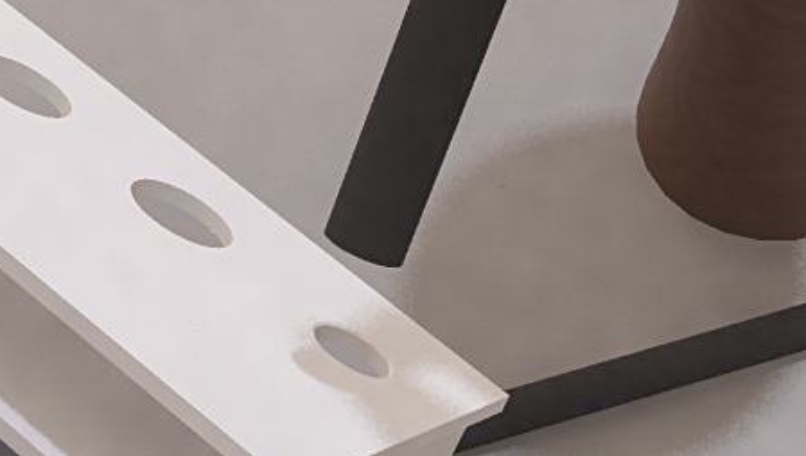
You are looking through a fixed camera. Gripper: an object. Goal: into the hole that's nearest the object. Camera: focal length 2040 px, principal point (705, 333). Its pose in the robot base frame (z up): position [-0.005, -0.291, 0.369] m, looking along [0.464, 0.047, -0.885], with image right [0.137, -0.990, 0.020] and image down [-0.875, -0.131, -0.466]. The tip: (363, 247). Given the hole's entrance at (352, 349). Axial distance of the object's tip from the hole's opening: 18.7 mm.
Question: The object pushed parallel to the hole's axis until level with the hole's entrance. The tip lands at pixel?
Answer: (308, 373)

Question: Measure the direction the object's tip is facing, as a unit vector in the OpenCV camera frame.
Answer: [-0.39, 0.82, 0.42]

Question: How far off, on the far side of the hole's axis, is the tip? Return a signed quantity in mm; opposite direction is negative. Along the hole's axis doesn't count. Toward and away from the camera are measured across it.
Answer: -9.5

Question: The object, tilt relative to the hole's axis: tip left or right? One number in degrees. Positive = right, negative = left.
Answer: +2

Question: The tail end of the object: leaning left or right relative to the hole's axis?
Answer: Left

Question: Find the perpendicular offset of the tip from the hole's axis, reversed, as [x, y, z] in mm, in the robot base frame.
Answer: [7.2, -3.0, -6.6]

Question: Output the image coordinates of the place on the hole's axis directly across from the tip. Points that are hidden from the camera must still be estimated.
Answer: (407, 227)

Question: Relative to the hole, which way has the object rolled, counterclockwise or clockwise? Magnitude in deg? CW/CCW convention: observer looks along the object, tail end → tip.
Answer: Counterclockwise, 21°

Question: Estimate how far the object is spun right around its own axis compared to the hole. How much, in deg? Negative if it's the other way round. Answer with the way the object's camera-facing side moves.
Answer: +21

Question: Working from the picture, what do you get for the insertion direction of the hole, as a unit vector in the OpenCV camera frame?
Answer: [-0.43, 0.79, 0.43]

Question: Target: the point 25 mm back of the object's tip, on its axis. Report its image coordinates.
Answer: (435, 59)

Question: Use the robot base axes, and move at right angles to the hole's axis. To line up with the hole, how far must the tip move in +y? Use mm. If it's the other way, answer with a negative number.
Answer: -3.0

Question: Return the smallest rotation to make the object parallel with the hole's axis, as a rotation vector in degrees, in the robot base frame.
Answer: [2, -1, -2]

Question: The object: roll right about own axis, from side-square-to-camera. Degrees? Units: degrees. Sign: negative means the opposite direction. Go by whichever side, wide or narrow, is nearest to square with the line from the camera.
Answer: -10
